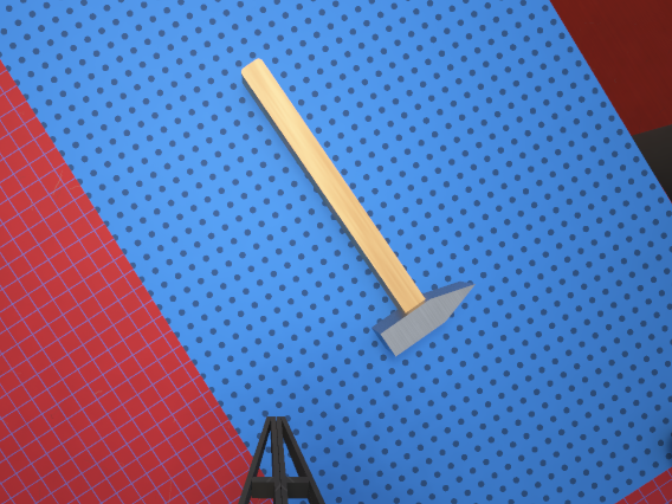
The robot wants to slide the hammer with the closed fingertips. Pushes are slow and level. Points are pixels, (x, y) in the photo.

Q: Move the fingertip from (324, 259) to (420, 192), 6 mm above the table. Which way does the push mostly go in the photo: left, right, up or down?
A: right

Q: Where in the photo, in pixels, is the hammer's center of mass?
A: (403, 297)

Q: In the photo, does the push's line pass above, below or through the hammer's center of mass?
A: Above it

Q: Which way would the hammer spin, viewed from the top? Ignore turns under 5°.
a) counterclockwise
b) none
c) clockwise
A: c
